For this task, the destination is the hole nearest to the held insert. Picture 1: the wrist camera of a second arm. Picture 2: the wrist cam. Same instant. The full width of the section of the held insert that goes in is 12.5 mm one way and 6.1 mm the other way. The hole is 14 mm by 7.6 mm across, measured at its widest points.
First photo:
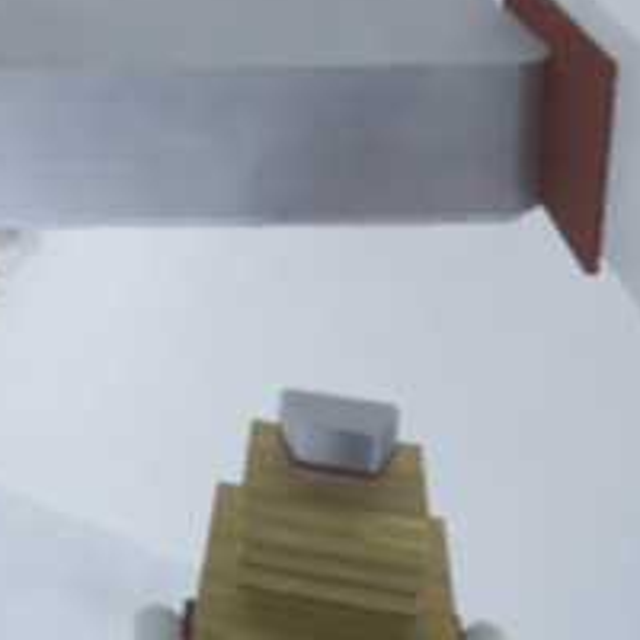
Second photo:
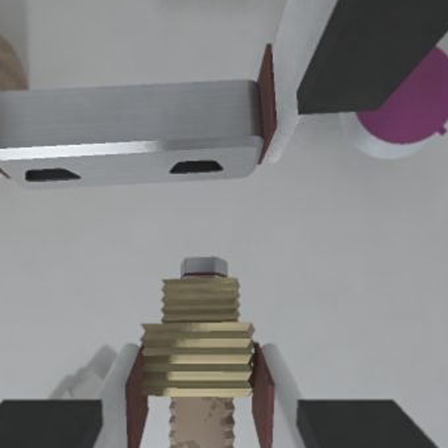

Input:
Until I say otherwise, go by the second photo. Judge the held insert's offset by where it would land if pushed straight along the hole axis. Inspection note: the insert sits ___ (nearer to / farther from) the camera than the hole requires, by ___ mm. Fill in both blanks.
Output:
Nearer to, 1.9 mm
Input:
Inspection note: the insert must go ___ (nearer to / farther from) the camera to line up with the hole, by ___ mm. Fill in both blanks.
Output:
Farther from, 1.9 mm
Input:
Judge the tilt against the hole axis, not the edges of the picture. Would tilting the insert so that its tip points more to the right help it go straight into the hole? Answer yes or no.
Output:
no
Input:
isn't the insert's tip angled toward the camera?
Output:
no
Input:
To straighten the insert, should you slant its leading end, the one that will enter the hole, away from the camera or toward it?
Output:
toward
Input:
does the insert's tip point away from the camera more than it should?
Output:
yes
